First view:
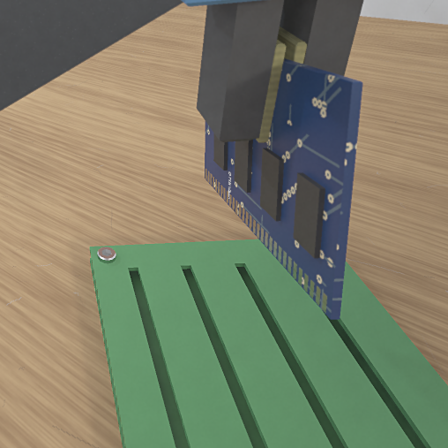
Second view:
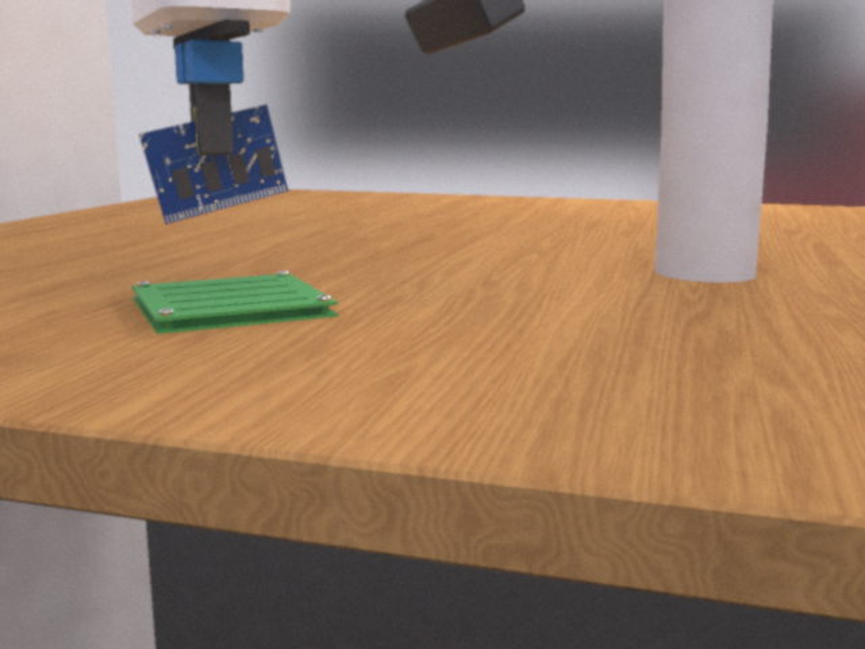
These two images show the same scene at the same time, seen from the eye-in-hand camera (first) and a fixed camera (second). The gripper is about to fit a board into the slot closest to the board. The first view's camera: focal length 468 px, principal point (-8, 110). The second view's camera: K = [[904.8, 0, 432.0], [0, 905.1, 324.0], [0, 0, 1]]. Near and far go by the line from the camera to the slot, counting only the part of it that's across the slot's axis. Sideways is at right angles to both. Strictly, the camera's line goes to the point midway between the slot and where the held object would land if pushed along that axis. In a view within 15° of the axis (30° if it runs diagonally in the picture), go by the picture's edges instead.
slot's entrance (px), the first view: (220, 351)
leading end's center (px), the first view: (254, 230)
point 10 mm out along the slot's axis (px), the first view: (225, 328)
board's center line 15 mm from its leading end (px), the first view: (256, 174)
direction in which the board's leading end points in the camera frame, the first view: [0.11, 0.96, 0.26]
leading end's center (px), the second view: (228, 207)
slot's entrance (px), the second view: (235, 296)
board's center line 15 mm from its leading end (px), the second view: (220, 177)
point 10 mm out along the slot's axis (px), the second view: (234, 277)
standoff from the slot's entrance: 45.0 mm
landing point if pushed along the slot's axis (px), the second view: (232, 295)
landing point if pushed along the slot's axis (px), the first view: (231, 348)

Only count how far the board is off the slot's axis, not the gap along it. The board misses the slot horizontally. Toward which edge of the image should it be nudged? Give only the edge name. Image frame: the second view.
right

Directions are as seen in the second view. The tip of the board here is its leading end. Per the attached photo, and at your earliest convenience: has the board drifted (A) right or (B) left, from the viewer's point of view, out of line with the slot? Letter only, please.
B

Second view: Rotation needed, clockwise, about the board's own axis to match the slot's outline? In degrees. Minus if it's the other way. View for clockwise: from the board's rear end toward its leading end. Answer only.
0

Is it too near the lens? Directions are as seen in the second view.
No

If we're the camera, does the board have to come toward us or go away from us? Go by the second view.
toward us

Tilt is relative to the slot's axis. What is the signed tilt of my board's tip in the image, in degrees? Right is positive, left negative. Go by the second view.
12°

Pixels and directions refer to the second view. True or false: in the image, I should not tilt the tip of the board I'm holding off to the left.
False

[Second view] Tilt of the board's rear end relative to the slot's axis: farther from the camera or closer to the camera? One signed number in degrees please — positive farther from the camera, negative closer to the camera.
-3
